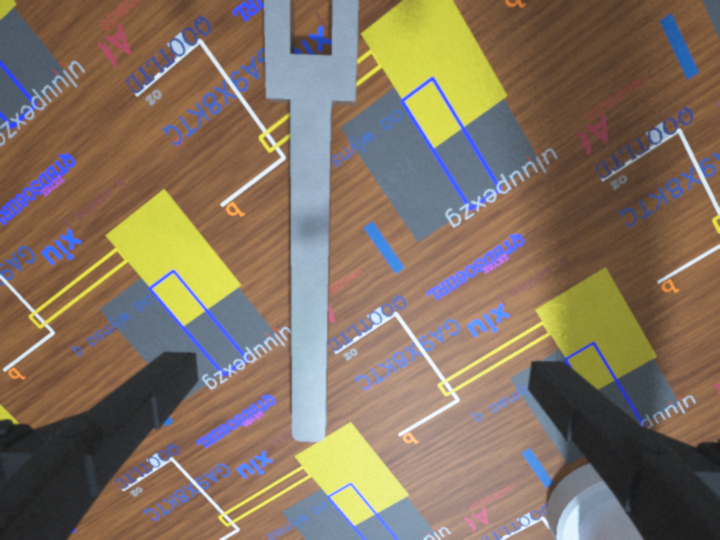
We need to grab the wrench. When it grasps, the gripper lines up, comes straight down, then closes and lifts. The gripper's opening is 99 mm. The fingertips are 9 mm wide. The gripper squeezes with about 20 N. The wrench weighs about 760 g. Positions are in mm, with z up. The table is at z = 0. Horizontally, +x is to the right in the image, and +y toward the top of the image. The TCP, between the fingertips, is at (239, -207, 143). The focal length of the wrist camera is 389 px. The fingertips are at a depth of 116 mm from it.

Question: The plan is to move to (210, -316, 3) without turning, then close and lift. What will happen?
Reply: It swings in the fingers, since they grip too far from its center of mass.

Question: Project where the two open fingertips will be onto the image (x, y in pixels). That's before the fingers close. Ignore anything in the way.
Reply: (255, 410) and (393, 413)
